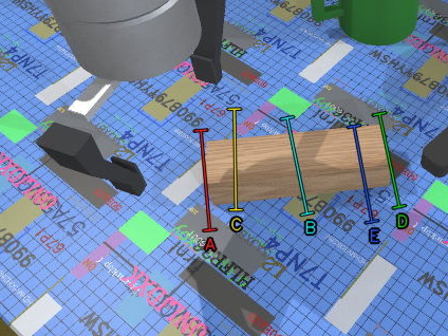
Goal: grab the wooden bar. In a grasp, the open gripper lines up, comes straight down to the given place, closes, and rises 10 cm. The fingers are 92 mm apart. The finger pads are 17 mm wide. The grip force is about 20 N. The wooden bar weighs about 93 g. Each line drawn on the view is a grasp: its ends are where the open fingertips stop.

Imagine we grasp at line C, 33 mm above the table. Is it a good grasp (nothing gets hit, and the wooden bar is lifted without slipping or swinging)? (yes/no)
no
